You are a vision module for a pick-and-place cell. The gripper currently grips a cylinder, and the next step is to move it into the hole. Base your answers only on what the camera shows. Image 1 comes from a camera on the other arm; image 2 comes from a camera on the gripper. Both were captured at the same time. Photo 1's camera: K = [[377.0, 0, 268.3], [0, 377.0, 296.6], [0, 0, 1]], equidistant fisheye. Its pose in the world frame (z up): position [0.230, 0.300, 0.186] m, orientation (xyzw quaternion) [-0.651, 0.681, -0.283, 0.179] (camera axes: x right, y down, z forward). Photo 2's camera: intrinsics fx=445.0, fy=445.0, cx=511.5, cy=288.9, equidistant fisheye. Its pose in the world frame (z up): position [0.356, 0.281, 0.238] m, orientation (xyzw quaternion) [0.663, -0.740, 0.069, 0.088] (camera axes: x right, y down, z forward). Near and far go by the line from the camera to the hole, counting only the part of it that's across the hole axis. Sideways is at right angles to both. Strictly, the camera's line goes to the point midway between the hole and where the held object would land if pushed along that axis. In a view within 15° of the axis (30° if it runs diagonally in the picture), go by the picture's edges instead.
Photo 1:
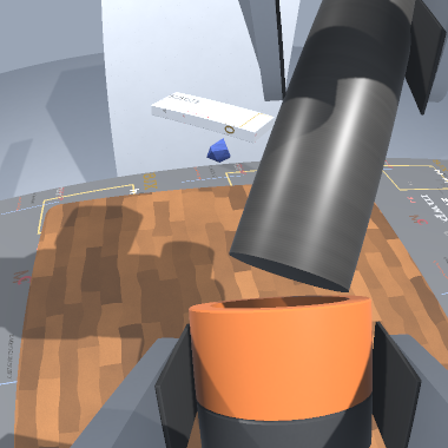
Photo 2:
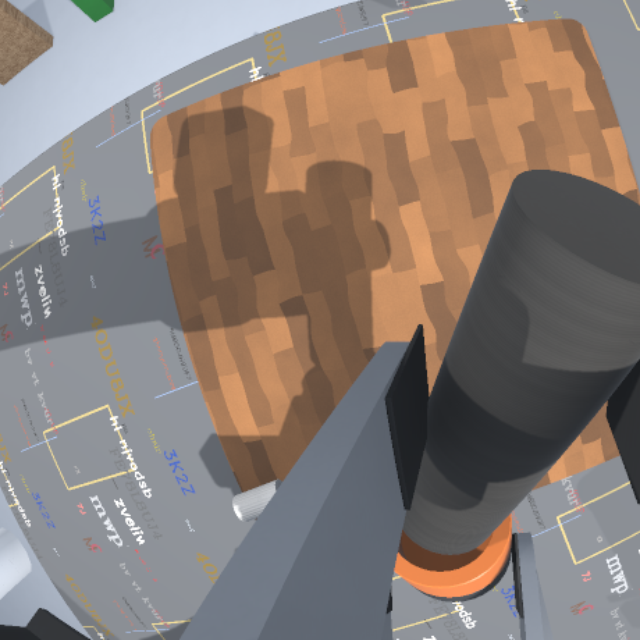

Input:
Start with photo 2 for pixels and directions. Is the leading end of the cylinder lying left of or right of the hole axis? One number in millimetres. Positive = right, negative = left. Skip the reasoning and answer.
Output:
+3.2

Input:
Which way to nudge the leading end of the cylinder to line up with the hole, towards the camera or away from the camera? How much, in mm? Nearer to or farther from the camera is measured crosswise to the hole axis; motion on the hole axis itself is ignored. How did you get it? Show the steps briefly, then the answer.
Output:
Photo 2: tip at [445, 506], hole at [440, 520]
Photo 1: tip at [288, 273], hole at [279, 301]
Let g be the gap along the axis, d the offset away from photo 2's camera, and s the offset to the right in photo 2
s ≈ 3.2 mm
In photo 2 it looks 3.2 mm out along the axis: 0.33 g + 0.94 d - 0.03 s = 3.2
In photo 1 it looks 6.8 mm out along the axis: 1.0 g + 0.06 d + 0.03 s = 6.8
Solving: g = 6.6 mm, d = 1.2 mm
=> towards, 1.2 mm

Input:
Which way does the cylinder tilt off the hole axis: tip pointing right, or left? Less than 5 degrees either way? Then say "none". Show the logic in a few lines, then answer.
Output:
Tip at [445, 506]
50 mm back along its center line: [501, 413]
If it were straight, that would be at [414, 424]
The difference has a component of 86.0 px right
At about 4.82 px/mm, that's 86.0 / 4.82 = 17.8 mm
Its rear end leans asin(17.8 / 50) = 21° that way, so its tip points left
=> left

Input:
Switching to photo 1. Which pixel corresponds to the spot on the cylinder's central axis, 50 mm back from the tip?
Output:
[341, 103]

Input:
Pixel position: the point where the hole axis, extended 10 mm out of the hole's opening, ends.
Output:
[277, 259]

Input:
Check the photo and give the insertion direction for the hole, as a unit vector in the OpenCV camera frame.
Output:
[0.05, 1.00, 0.05]

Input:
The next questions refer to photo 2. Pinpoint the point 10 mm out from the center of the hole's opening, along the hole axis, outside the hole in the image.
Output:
[435, 510]

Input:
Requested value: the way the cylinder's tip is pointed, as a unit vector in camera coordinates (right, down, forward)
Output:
[-0.35, 0.75, 0.56]

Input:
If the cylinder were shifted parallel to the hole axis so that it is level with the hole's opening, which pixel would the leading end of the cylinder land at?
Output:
[448, 513]

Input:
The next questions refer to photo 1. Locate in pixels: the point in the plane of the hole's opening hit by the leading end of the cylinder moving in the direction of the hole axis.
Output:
[289, 300]
